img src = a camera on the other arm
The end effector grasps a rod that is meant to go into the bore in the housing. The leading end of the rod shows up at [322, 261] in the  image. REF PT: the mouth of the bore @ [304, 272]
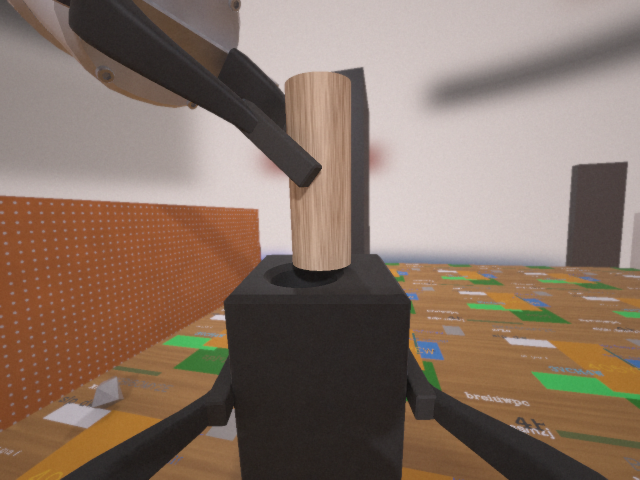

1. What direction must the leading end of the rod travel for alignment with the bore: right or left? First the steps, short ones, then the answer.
Leading end at [322, 261], bore at [304, 272]
Gap along the axis ≈ 2.0 mm
Pushed straight in, it lands at [322, 267]
Its miss has a component of 18.2 px right
Scale that way ≈ 3.11 px/mm
Offset = 18.2 / 3.11 = 5.9 mm
So: left

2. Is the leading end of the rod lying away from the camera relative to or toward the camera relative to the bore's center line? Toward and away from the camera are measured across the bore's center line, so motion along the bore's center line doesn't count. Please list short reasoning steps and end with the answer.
Leading end at [322, 261], bore at [304, 272]
Gap along the axis ≈ 2.0 mm
Pushed straight in, it lands at [322, 267]
Its miss has a component of 4.9 px away from the camera
Scale that way ≈ 0.97 px/mm
Offset = 4.9 / 0.97 = 5.1 mm
So: away

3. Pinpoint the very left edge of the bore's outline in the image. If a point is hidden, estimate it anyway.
[270, 273]

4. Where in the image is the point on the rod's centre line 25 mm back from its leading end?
[320, 183]

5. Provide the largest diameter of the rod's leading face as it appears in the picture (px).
58 px

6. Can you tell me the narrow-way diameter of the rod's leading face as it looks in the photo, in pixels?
17 px

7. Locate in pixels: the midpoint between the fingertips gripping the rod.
[328, 178]

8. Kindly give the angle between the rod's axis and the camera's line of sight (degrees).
74 deg

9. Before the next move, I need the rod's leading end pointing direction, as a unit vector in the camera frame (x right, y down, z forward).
[0.02, 0.98, 0.20]
